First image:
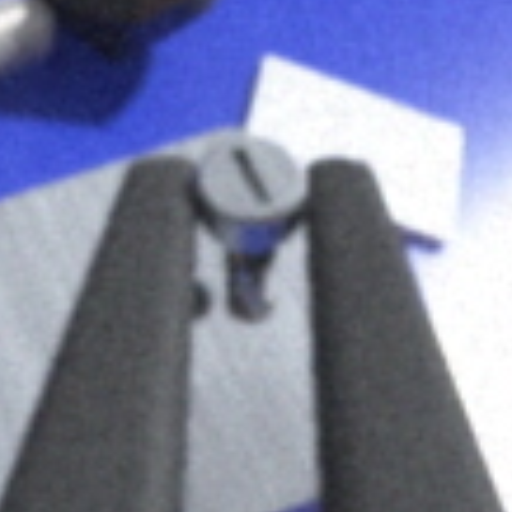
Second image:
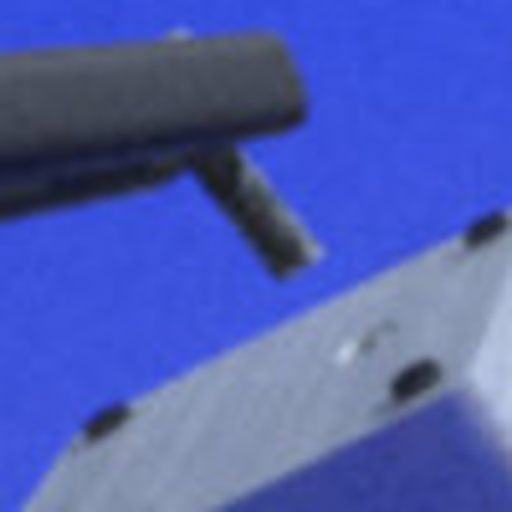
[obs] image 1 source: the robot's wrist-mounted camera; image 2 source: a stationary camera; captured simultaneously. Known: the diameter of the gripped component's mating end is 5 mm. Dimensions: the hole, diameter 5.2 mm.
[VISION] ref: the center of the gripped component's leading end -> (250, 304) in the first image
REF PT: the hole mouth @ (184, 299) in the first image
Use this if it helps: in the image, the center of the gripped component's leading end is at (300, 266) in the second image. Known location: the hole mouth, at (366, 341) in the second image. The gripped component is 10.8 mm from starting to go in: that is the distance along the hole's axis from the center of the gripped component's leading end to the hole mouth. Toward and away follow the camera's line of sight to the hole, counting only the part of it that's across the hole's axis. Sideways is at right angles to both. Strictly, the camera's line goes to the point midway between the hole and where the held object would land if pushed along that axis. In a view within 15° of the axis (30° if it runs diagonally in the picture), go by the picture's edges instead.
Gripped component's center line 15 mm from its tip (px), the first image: (250, 217)
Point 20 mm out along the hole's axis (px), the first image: (183, 186)
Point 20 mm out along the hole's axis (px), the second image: (229, 156)
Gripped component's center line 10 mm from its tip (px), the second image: (224, 171)
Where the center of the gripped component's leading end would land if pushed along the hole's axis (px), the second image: (375, 367)
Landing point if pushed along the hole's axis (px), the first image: (247, 360)
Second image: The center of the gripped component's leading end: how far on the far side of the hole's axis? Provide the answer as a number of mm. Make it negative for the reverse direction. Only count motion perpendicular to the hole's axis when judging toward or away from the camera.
-9.8
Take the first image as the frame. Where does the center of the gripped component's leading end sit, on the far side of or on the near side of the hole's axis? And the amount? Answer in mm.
7.2 mm to the near side
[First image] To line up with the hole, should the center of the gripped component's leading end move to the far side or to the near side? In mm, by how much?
7.2 mm to the far side
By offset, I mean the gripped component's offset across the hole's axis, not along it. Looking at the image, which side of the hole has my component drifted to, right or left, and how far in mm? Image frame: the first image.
Right, 6.6 mm
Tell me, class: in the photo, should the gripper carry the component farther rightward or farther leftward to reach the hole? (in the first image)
It should carry it farther leftward.
